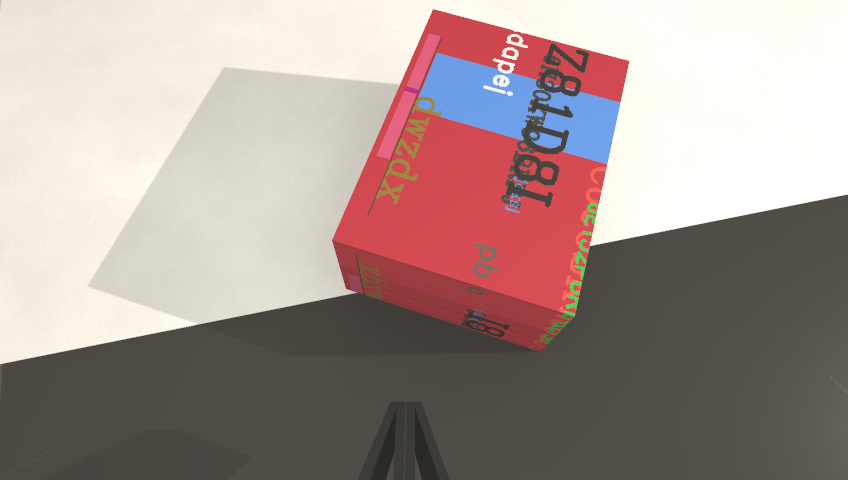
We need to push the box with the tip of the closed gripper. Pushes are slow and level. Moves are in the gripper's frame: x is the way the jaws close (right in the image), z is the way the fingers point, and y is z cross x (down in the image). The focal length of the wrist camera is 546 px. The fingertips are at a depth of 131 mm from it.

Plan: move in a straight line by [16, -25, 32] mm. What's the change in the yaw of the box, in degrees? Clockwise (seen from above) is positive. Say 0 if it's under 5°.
0

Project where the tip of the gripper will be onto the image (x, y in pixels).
[469, 265]

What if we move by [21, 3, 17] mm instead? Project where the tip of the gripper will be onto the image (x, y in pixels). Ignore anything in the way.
[485, 382]

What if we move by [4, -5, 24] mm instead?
[420, 339]
